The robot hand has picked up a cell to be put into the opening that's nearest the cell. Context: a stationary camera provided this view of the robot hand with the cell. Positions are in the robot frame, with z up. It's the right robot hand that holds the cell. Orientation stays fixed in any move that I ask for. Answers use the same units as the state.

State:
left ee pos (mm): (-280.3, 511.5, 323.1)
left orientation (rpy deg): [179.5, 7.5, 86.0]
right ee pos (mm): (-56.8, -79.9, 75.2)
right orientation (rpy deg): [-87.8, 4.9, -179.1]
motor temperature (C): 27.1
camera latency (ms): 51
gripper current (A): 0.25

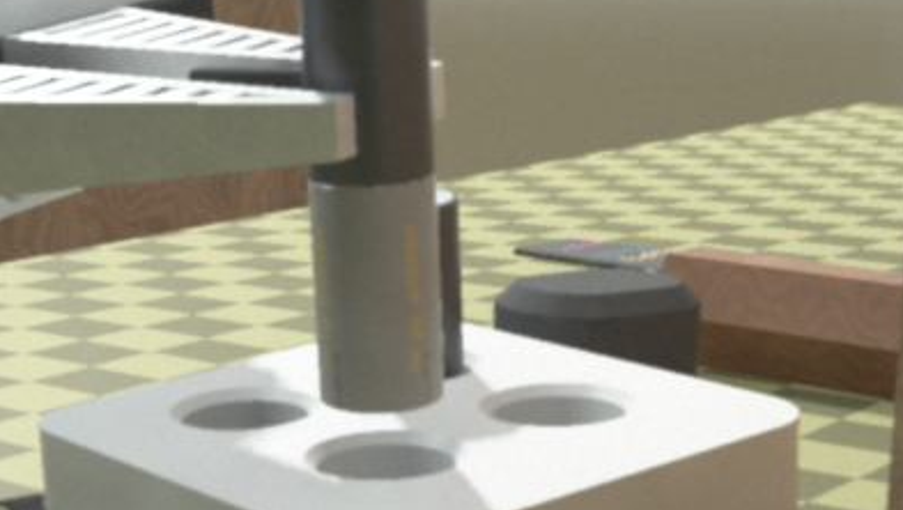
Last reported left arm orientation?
[179.5, 7.5, 86.0]
